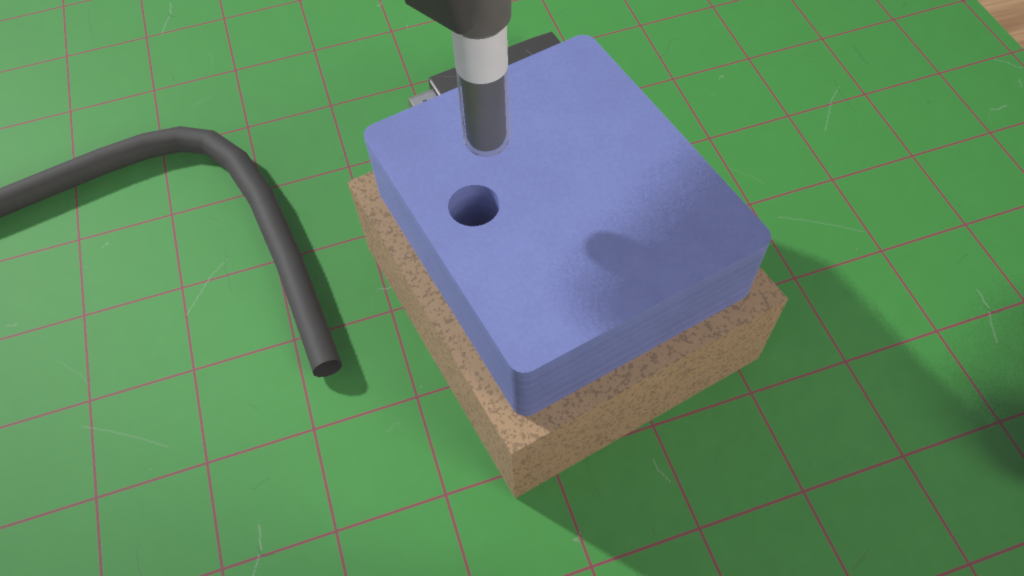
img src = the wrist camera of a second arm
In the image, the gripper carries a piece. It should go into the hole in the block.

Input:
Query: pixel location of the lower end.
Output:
(486, 141)

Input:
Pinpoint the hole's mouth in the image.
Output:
(473, 205)

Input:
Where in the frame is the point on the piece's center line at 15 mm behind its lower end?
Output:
(482, 76)

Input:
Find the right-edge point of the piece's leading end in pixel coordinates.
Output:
(507, 139)

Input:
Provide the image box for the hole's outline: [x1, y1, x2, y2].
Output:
[448, 184, 499, 226]

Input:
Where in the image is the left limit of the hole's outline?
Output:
(448, 207)

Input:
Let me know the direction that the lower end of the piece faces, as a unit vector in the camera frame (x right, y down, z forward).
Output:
[0.02, 0.53, 0.85]

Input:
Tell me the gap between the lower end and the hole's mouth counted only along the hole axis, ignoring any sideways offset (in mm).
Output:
16.0

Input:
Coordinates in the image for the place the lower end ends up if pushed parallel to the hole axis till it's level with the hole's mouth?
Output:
(491, 197)

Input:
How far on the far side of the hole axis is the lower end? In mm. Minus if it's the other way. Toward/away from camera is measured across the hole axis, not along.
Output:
1.4

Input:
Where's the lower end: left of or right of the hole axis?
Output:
Right
